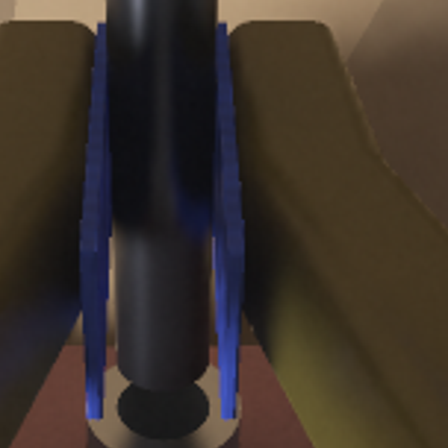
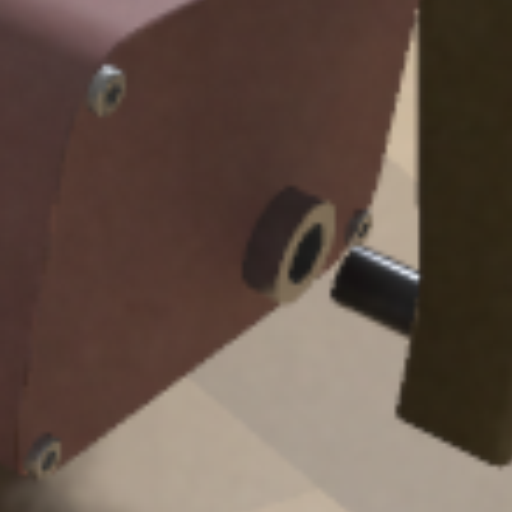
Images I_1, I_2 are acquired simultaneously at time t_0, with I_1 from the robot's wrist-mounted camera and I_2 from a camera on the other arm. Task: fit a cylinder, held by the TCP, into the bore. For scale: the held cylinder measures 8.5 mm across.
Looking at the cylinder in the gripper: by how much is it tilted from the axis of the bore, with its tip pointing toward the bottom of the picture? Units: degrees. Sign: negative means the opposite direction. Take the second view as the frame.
0.1
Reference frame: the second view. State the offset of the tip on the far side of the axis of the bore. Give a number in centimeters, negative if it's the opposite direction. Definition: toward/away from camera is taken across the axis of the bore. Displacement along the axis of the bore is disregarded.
0.0
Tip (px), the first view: [162, 358]
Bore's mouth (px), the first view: [163, 406]
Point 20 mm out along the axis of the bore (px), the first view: [163, 244]
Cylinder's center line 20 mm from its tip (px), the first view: [162, 185]
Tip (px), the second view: [348, 273]
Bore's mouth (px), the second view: [307, 253]
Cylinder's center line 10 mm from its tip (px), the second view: [414, 305]
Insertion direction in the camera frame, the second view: [-0.82, -0.35, 0.45]
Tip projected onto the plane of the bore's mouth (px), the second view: [307, 253]
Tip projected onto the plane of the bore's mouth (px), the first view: [162, 406]
